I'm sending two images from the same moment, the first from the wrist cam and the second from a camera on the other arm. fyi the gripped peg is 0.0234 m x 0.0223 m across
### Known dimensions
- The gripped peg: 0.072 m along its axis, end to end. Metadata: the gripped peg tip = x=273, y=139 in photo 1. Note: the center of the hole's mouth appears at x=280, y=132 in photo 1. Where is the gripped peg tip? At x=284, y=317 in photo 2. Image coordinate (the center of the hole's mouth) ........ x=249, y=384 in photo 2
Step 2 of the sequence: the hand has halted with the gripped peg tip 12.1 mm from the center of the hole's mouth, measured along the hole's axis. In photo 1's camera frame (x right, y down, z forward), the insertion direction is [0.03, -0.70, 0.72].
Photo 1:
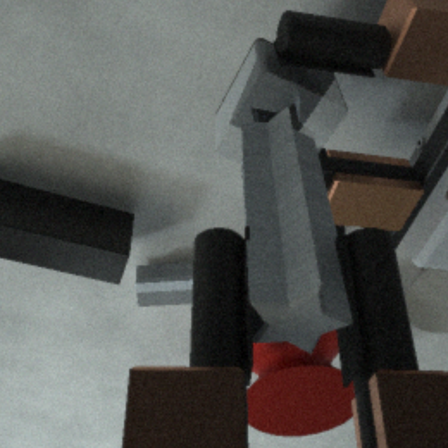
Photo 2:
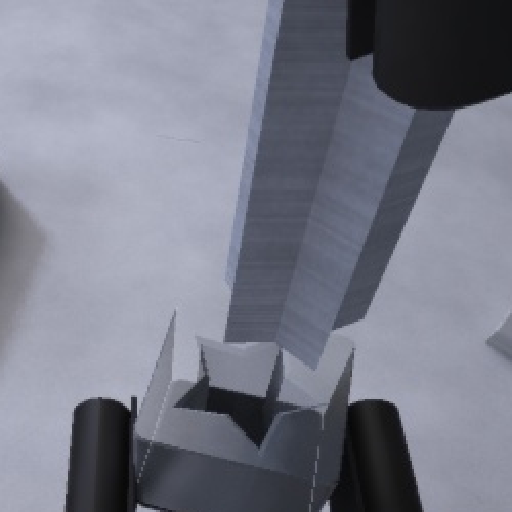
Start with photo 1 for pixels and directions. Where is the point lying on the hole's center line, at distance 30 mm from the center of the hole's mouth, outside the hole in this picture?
x=290, y=187

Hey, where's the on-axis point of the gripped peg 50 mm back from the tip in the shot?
x=288, y=251

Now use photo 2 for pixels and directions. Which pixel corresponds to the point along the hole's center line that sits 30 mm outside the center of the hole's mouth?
x=282, y=249

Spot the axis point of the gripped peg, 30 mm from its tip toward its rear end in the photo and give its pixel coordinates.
x=334, y=143

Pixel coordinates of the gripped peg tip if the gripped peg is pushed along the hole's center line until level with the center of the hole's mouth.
x=271, y=364

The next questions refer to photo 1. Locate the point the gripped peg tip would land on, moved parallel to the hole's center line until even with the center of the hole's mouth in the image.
x=270, y=119

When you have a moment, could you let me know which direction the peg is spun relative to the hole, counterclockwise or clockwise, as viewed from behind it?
Counterclockwise

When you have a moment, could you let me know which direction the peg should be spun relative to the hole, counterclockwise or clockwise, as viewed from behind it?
Clockwise

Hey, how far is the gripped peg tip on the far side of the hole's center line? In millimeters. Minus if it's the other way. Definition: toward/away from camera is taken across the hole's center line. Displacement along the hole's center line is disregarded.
-5.8

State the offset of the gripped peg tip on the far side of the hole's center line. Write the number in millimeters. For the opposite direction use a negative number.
-5.8

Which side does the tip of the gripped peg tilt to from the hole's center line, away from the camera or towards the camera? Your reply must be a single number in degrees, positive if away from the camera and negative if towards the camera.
1.0

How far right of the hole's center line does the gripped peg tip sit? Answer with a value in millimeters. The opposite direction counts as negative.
-2.4

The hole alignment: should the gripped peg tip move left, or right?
right

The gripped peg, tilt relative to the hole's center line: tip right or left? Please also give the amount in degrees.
right, 1.0°

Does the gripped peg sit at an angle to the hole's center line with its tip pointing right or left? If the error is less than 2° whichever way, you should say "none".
none

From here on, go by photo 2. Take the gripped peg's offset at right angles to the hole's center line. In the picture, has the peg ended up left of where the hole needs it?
No
